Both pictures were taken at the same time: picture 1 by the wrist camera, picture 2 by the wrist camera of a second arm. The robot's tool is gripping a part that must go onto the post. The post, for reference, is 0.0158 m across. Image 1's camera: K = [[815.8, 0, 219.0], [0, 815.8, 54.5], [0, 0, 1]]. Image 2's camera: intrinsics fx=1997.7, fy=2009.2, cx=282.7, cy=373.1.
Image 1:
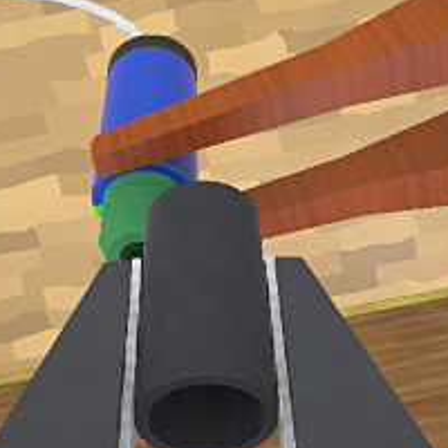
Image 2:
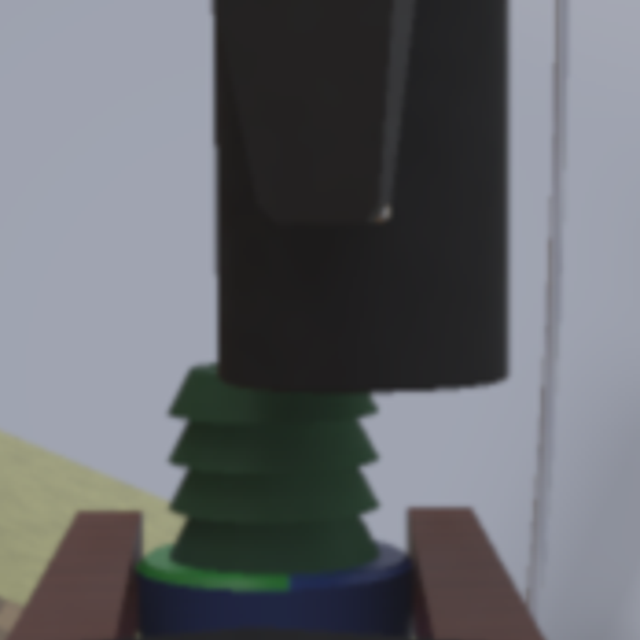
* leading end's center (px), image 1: [202, 221]
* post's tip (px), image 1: [141, 257]
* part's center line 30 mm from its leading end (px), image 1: [205, 375]
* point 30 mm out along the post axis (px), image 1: [131, 411]
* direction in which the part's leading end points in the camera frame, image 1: [-0.03, -0.56, 0.83]
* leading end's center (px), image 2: [363, 379]
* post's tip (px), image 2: [272, 367]
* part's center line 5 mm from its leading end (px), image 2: [362, 305]
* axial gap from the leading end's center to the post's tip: 0.2 mm
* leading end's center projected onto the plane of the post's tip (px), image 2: [363, 381]
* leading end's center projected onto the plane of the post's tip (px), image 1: [202, 221]

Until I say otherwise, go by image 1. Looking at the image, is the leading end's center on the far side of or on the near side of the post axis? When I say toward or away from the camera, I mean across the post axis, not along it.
near side

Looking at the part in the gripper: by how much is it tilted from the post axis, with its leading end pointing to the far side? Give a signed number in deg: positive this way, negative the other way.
0.0

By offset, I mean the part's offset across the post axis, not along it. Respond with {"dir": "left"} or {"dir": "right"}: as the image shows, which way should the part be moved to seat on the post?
{"dir": "left"}

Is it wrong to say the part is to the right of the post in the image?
No
